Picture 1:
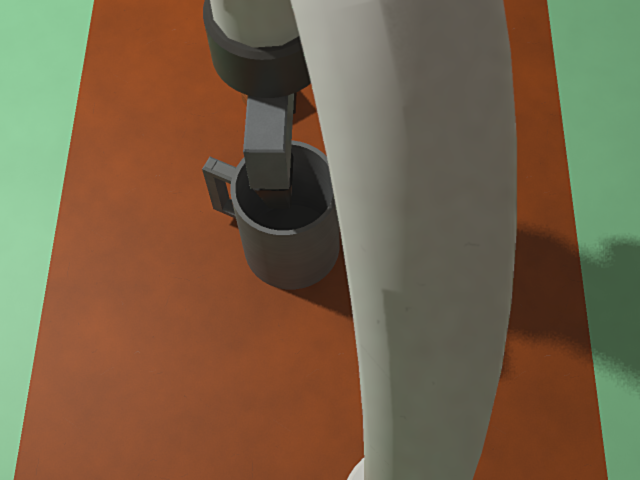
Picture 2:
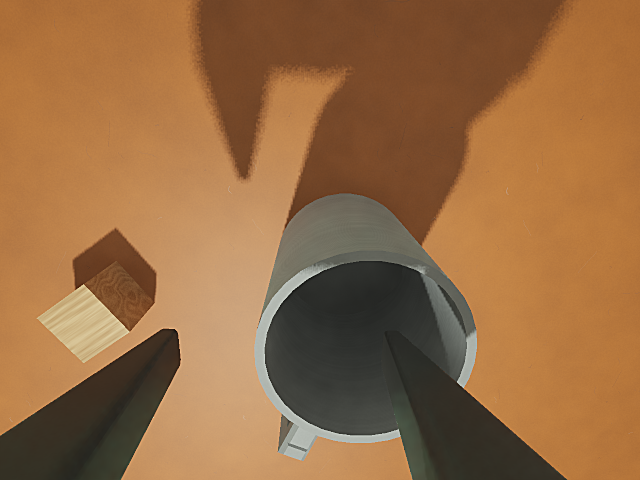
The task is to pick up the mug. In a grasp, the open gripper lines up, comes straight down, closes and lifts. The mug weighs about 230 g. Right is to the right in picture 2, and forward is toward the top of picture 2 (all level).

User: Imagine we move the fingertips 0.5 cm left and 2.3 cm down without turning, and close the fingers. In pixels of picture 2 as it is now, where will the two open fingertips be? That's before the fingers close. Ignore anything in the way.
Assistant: (185, 316) and (360, 317)

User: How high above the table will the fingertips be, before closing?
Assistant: 6.3 cm

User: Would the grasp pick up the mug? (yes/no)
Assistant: yes

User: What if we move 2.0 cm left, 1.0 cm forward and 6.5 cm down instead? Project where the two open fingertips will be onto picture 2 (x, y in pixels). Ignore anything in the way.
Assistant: (180, 259) and (323, 261)

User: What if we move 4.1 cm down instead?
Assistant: (208, 296) and (367, 298)

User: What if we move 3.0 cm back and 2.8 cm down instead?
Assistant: (207, 369) and (368, 370)

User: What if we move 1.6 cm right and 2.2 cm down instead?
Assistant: (234, 316) and (409, 318)
